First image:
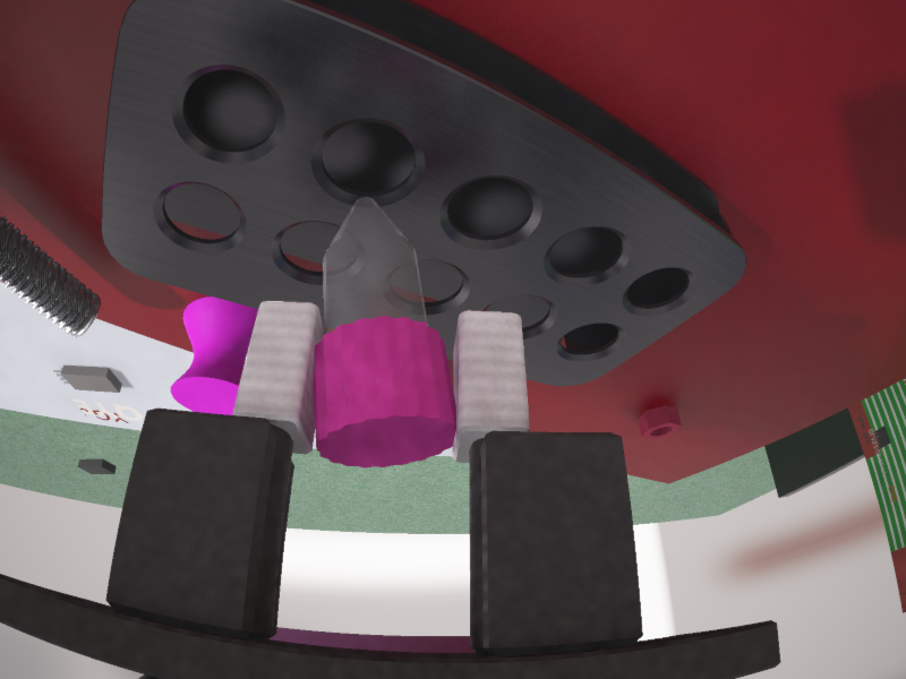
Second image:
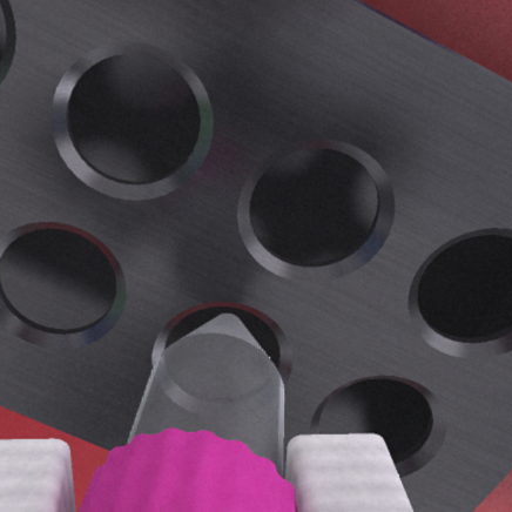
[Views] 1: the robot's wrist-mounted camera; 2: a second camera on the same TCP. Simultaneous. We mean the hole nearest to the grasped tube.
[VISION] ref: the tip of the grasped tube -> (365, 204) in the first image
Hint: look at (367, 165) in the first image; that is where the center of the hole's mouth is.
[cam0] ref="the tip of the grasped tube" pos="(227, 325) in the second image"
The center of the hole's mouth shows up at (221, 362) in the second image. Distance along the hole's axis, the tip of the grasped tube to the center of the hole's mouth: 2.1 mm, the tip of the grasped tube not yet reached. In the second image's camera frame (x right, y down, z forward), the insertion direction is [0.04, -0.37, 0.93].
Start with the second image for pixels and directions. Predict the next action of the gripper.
Swing the grasped tube's rear end 6 degrees right, pivoting on its leading end. Move the grasped tube 0.9 mm left and 7.7 mm away from the camera. Then guide it straight in.
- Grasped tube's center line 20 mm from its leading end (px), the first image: (372, 288)
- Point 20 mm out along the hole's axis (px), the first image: (360, 245)
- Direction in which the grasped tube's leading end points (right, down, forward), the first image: [-0.16, -0.85, 0.51]
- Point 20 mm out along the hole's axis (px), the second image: (223, 467)
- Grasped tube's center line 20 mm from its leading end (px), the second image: (210, 423)
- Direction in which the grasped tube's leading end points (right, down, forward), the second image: [0.15, -0.34, 0.93]
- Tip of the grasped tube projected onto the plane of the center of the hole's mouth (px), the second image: (227, 317)
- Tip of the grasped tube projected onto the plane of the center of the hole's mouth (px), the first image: (365, 197)
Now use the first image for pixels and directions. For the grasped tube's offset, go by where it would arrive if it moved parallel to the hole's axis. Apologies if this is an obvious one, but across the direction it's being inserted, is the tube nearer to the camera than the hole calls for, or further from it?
further
